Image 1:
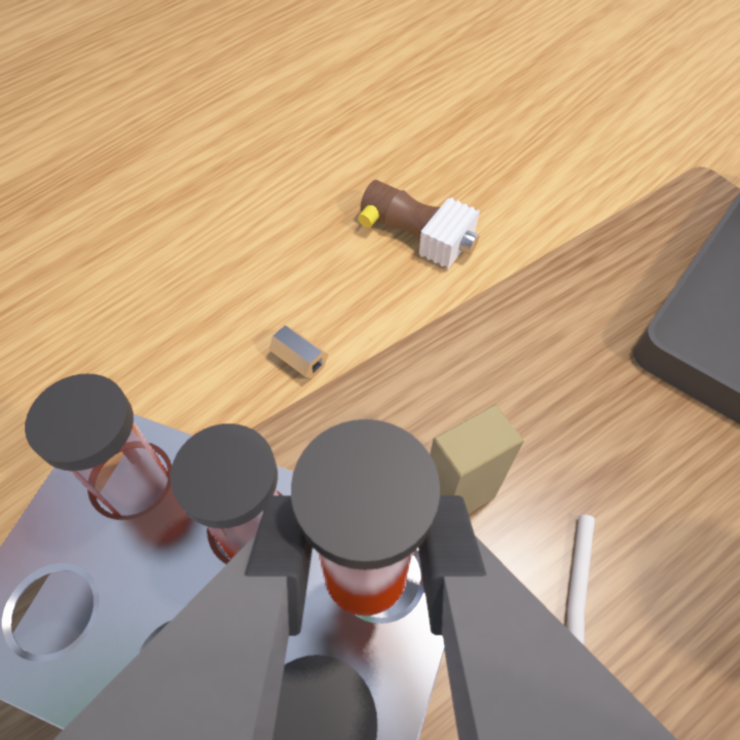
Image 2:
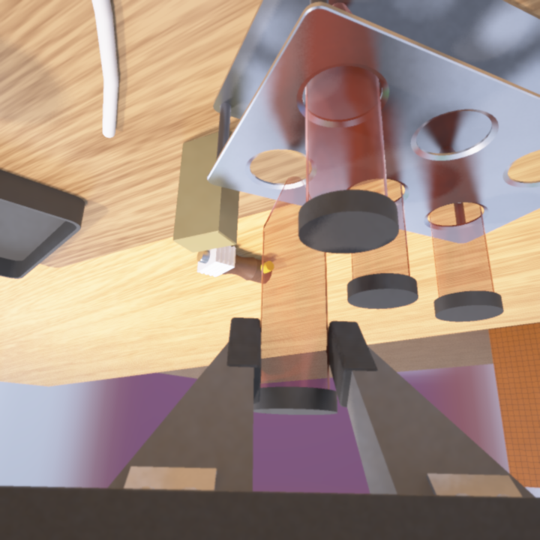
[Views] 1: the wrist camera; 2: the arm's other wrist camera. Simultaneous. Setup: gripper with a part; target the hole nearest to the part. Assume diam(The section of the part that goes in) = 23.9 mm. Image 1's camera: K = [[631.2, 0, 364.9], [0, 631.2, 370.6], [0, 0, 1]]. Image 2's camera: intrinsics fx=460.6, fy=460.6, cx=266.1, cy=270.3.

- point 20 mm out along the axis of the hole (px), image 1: (382, 559)
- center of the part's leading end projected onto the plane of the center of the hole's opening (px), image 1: (365, 594)
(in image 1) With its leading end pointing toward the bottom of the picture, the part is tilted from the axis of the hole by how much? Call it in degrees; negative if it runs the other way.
0
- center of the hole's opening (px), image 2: (280, 170)
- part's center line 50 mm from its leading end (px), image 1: (365, 542)
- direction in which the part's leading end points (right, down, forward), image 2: [0.02, -0.94, 0.35]
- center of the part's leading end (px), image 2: (294, 180)
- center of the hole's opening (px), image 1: (381, 575)
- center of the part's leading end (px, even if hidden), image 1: (365, 588)
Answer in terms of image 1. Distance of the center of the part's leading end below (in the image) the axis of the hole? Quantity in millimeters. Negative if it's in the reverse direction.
6
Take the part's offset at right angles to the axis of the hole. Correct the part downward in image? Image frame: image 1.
No
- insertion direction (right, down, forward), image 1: [0.00, 0.52, 0.86]
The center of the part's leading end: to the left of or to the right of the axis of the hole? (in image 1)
left
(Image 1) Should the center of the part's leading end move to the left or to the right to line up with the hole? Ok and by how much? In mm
right, 5 mm
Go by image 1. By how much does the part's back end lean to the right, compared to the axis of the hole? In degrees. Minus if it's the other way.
0
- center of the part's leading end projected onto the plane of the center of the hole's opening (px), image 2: (294, 163)
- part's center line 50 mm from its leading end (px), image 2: (294, 301)
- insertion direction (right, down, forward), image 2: [0.02, -0.94, 0.35]
